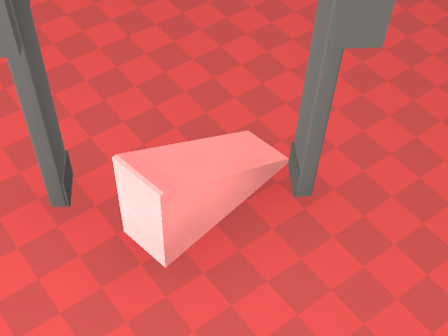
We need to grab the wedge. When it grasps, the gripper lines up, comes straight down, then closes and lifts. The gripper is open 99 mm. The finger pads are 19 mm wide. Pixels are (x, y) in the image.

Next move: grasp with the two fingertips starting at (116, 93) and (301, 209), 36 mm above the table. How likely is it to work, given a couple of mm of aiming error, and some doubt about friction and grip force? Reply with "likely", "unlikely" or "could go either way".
could go either way
